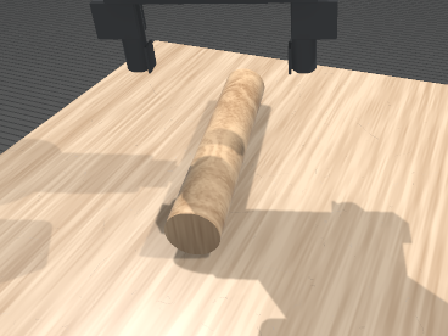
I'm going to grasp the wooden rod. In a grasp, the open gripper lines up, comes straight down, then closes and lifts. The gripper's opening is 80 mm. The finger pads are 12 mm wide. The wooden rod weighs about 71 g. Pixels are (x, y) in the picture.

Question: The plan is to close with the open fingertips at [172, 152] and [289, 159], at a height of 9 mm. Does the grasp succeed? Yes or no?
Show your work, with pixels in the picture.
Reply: Way in: clear.
The fingers overlap it by 22 mm from their tips.
Width at the pads: 30 mm
Once gripped, the pads press on it head-on.
Weight: about 71 g
Center of mass: [223, 146], 2 mm horizontally from the middle of where it's gripped
The pads can hold that.
Answer: Yes
